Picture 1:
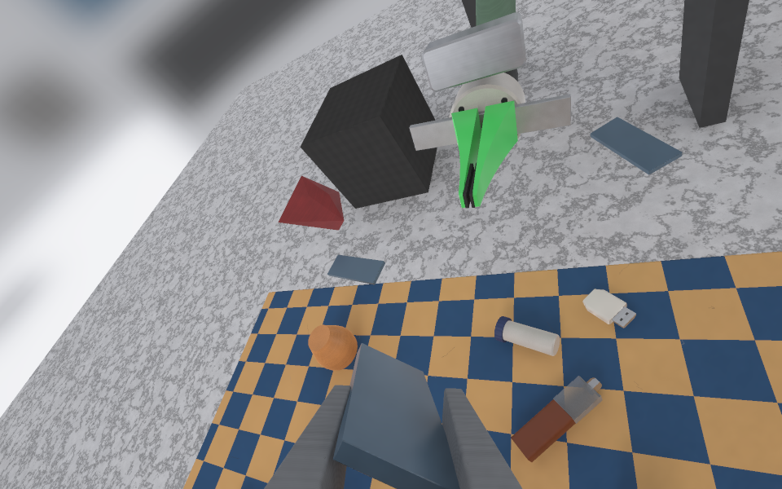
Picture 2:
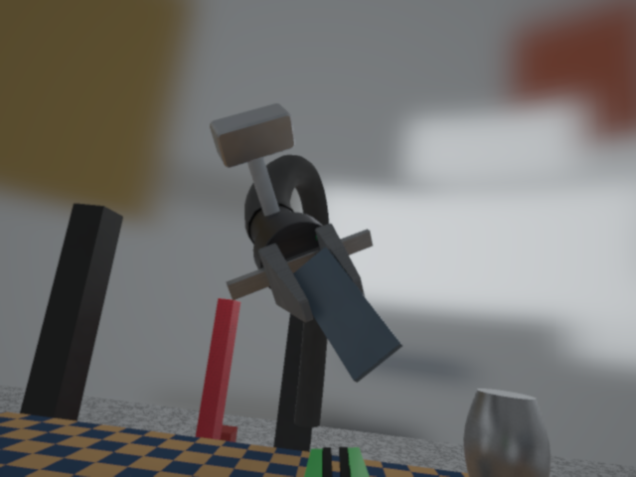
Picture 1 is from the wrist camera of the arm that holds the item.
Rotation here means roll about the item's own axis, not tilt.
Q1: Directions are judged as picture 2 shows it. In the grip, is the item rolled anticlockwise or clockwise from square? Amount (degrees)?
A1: 24° anticlockwise

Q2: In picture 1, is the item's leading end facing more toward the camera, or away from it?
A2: Away

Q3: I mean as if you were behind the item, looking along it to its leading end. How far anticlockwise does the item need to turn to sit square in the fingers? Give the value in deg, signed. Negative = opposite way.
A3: 24

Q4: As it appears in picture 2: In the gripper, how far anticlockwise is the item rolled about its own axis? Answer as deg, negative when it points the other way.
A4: 24

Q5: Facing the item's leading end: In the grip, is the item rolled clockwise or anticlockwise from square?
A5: Anticlockwise
